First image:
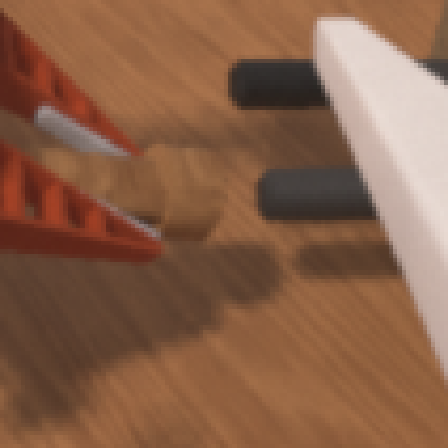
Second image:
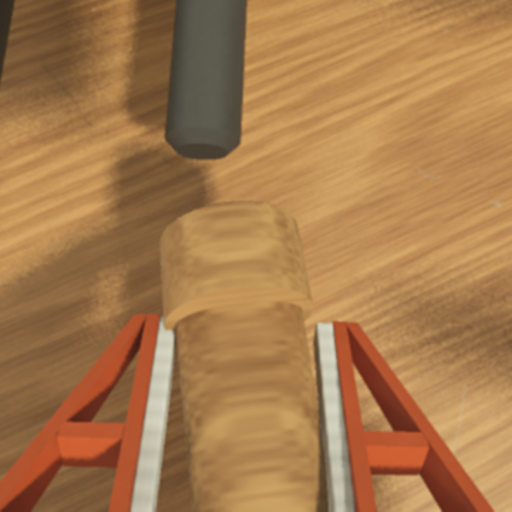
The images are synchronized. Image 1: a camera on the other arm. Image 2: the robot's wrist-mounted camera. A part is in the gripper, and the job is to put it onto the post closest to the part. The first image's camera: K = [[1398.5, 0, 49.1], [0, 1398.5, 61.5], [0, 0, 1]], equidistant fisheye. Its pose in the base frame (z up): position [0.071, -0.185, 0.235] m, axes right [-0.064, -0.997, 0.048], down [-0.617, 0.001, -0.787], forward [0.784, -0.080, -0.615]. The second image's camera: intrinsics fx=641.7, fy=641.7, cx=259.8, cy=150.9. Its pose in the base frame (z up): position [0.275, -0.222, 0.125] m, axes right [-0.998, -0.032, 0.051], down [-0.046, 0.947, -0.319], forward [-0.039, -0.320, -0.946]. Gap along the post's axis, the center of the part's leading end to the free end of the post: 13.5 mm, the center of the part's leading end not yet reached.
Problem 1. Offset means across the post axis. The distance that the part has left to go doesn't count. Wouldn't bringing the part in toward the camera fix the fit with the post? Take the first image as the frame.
No
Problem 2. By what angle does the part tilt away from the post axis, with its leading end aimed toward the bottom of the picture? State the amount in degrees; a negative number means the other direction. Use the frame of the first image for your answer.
6
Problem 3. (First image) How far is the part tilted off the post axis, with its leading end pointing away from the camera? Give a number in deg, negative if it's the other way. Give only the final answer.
19
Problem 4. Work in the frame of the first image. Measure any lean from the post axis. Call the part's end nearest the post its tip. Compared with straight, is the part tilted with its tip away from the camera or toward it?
It's tilted with its tip away from the camera.
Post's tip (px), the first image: (259, 195)
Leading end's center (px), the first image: (203, 196)
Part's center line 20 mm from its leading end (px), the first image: (116, 186)
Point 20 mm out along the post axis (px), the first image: (166, 197)
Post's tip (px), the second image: (202, 152)
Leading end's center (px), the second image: (229, 236)
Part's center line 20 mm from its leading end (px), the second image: (247, 385)
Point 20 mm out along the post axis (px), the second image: (193, 287)
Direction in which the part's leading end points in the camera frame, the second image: [-0.14, -0.80, 0.58]
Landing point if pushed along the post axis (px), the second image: (234, 143)
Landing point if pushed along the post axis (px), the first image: (267, 195)
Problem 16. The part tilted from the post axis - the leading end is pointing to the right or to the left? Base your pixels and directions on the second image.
Left
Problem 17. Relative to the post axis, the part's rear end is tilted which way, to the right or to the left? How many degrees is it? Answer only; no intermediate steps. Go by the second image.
Right, 8 degrees
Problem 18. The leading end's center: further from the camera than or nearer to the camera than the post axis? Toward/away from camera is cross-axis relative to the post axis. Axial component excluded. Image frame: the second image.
Nearer
